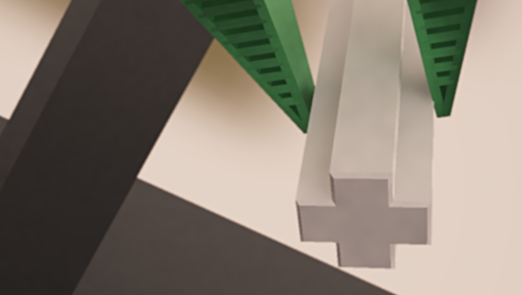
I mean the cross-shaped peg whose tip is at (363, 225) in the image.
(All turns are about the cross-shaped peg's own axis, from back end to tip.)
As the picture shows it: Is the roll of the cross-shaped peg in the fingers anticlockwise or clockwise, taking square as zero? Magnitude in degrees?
clockwise, 9.9 degrees

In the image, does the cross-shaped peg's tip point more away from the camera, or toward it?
toward
